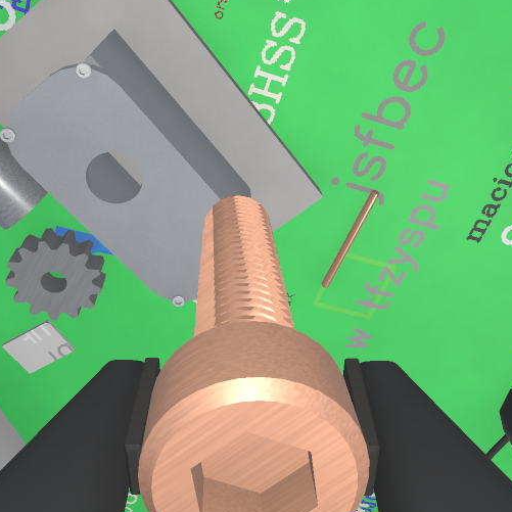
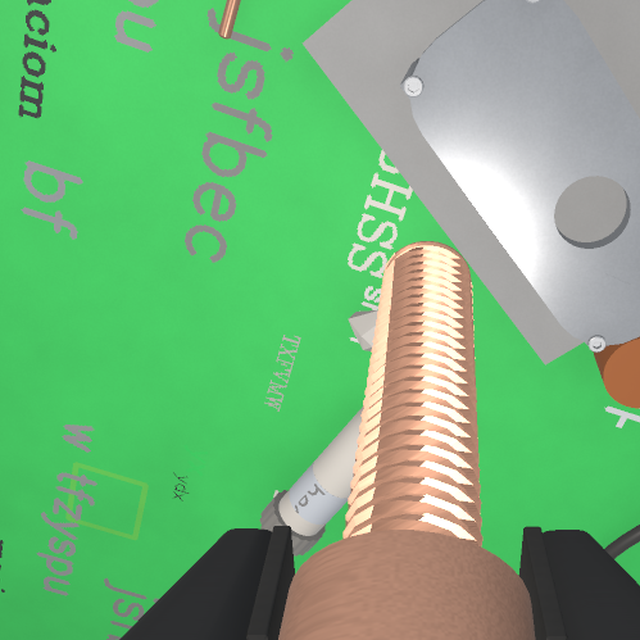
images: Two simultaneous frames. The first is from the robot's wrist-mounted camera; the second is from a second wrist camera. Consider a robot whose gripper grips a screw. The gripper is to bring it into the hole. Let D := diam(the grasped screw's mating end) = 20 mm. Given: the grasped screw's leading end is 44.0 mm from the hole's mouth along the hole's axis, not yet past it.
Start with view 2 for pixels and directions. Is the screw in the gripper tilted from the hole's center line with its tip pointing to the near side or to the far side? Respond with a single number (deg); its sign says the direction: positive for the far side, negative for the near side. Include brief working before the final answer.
If it were straight, the screw would be seen about 22° from end-on
It's seen about 30° from end-on
Its back end leans 30 - 22 = 8° to the far side, so its tip points to the near side
So: -8
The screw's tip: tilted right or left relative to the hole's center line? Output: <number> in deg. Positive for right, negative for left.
1
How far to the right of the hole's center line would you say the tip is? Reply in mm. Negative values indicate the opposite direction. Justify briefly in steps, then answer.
Tip at [427, 278], hole at [592, 213]
Gap along the axis ≈ 44.0 mm
Pushed straight in, it lands at [434, 219]
Its miss has a component of 155.9 px left
Scale that way ≈ 3.7 px/mm
Offset = 155.9 / 3.7 = 42.1 mm
So: -42.1
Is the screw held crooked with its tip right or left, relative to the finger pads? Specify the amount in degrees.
right, 3°
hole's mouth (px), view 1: [114, 178]
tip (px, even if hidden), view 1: [237, 225]
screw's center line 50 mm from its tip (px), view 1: [242, 305]
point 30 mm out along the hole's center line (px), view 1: [99, 215]
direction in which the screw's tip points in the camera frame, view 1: [-0.04, -0.31, 0.95]
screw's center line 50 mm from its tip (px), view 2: [419, 429]
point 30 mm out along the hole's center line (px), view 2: [613, 250]
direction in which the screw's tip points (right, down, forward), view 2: [0.06, -0.57, 0.82]
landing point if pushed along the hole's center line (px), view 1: [232, 169]
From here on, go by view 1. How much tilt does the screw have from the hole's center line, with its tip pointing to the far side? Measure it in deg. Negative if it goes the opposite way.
8
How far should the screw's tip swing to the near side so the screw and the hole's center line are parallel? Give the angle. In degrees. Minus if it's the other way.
8
